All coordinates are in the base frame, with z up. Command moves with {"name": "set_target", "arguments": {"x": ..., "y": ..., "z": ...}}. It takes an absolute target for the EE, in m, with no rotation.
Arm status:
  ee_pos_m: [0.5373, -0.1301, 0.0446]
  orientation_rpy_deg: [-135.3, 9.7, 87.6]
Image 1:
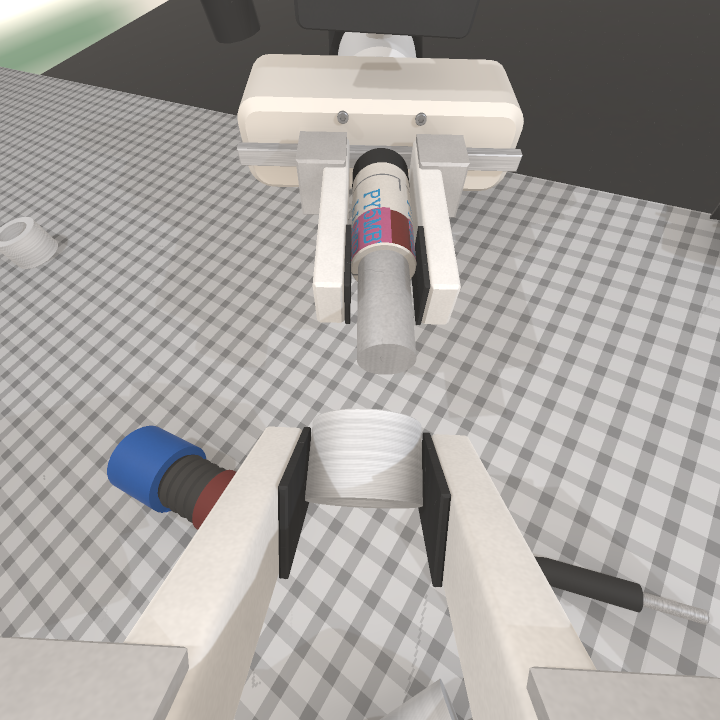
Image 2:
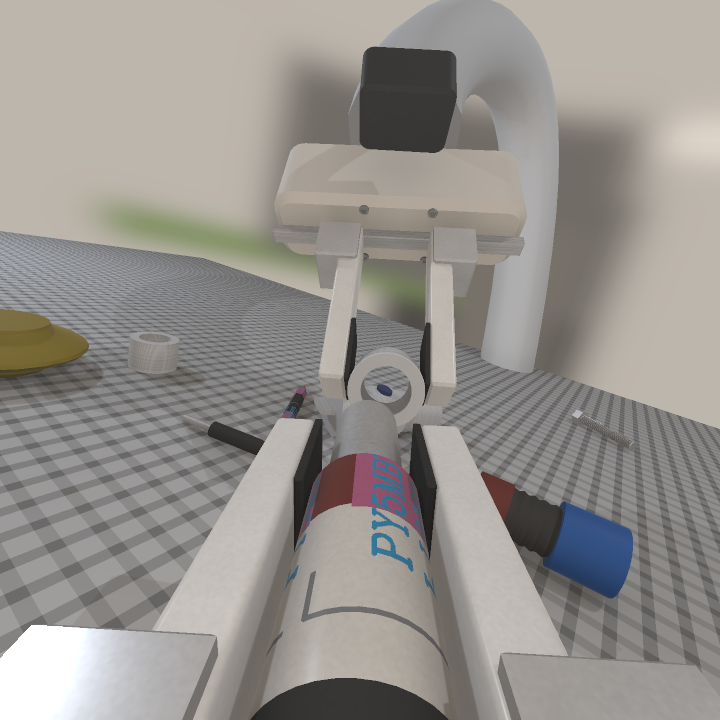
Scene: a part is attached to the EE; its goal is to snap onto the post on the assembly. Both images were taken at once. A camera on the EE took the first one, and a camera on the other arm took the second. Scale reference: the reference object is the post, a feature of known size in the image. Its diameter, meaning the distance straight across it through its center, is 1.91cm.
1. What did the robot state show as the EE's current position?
[0.5373, -0.1301, 0.0446]
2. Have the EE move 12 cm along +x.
{"name": "set_target", "arguments": {"x": 0.6573, "y": -0.1301, "z": 0.0446}}
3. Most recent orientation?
[-135.3, 9.7, 87.6]
